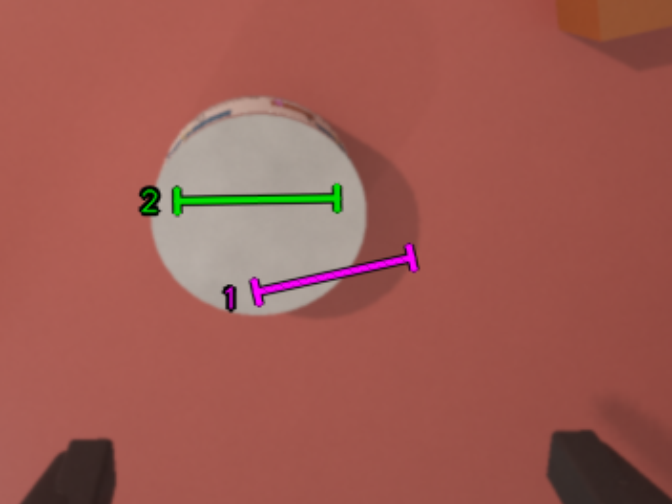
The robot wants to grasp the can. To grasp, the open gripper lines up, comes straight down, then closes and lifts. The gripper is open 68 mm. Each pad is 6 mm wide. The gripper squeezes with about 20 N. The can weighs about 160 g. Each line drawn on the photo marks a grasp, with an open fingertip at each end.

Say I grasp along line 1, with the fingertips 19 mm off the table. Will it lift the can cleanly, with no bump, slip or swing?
No
